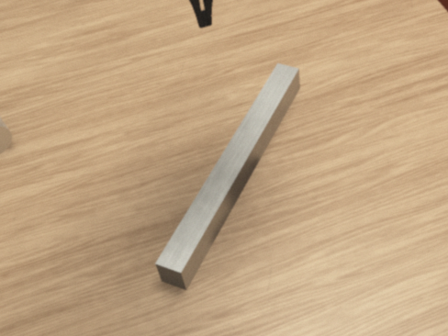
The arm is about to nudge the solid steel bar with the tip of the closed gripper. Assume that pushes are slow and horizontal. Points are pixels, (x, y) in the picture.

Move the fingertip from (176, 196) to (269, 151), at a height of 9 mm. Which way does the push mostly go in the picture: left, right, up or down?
right

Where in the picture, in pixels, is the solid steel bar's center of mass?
(236, 164)

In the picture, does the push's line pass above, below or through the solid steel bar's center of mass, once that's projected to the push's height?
Through it

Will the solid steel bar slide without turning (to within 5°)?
Yes.
